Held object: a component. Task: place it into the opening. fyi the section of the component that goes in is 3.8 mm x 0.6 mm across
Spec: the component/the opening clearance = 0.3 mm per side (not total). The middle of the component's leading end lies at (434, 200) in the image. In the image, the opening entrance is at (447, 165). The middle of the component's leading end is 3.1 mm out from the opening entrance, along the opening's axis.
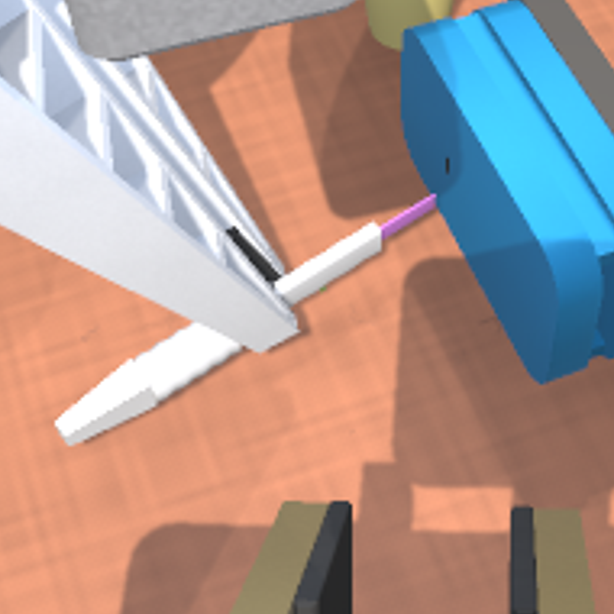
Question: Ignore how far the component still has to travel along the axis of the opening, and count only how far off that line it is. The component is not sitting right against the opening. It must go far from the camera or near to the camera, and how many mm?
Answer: Near to the camera, by 4 mm.

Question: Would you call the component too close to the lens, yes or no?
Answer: No

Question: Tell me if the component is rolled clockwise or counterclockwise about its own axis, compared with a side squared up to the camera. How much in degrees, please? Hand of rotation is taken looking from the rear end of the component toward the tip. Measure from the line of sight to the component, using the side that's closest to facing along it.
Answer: Hard to tell from this view: somewhere between 11° clockwise and 58° counterclockwise. I'd look again from closer, or from another side.

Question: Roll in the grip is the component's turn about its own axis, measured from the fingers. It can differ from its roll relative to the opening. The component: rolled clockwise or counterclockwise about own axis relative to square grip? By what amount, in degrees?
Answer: Can't tell exactly from this view: somewhere between 35° clockwise and 35° counterclockwise. I'd look again from closer, or from another side.

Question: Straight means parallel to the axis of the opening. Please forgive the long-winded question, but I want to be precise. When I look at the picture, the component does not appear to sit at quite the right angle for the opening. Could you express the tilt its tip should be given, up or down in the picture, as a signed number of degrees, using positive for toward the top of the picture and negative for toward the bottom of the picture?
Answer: -13°

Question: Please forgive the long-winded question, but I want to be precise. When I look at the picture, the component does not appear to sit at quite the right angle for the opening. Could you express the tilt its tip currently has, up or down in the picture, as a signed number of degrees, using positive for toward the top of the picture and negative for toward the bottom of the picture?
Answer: +13°

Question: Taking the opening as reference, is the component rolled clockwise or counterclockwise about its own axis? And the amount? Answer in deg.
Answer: Can't tell exactly from this view: probably between 22° clockwise and 48° counterclockwise. A closer look or another angle would help.

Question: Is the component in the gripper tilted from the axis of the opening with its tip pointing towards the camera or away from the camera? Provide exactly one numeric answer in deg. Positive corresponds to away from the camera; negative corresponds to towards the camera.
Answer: 9

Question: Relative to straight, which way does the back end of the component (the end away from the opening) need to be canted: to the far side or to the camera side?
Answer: Far side

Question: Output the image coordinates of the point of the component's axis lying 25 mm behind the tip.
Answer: (318, 272)

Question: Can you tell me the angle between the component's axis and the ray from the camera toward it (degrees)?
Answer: 66

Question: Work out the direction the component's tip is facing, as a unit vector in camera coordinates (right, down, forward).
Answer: [0.76, -0.51, 0.40]

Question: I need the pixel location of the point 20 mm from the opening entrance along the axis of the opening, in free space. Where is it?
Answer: (338, 199)

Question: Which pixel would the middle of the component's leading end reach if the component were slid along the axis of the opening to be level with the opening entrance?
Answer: (450, 195)
